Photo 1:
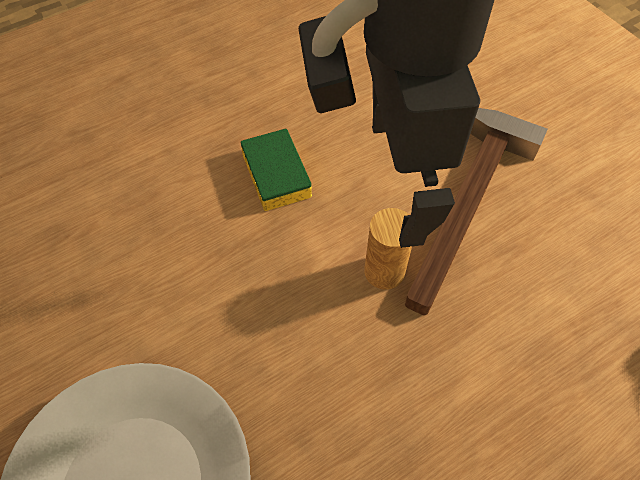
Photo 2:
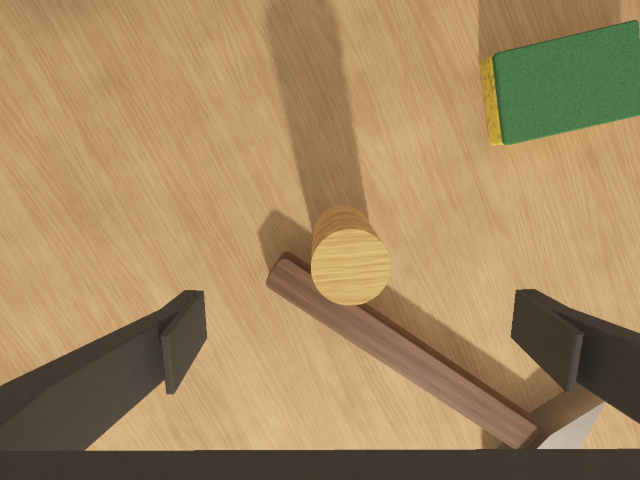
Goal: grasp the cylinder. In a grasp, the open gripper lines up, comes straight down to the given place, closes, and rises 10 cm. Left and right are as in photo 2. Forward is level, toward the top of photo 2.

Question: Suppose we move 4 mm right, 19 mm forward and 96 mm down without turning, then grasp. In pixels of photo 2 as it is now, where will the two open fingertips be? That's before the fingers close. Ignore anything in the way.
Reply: [256, 216] and [444, 215]

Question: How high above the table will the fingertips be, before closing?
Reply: 63 mm

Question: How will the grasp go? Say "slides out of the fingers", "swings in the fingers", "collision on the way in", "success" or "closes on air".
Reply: slides out of the fingers
